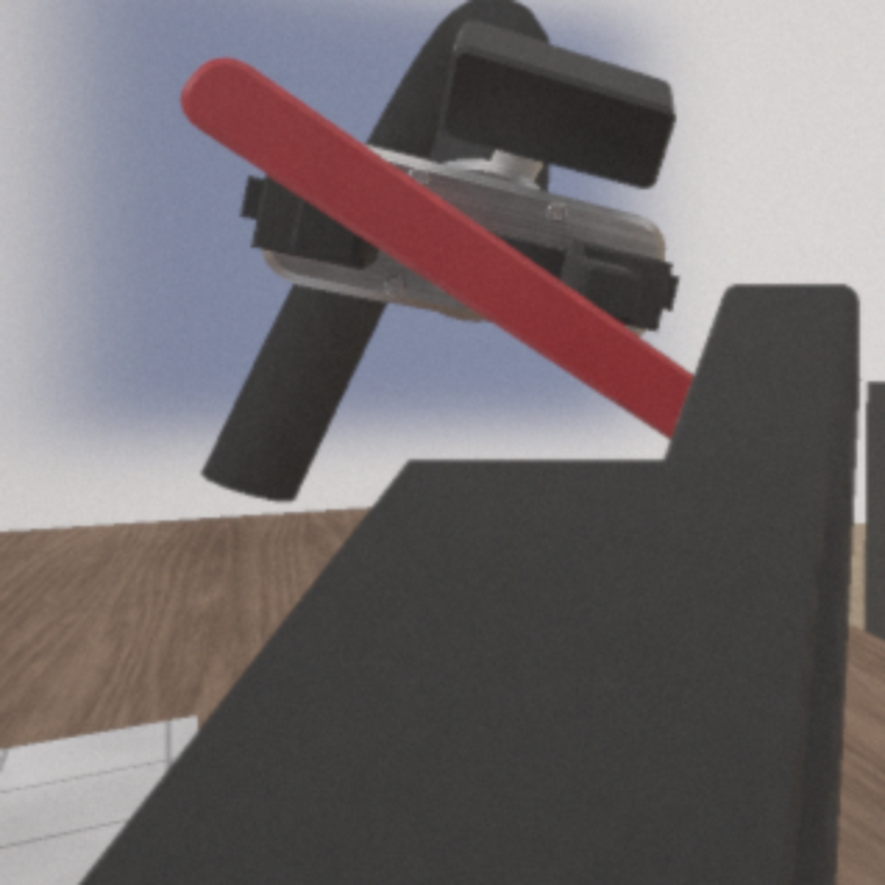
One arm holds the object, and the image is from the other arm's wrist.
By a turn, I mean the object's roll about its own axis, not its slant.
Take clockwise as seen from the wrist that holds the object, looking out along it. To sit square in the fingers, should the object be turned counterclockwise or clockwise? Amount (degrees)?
clockwise, 23 degrees

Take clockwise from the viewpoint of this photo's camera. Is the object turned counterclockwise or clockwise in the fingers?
clockwise

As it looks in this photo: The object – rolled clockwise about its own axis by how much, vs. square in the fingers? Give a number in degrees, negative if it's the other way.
+23
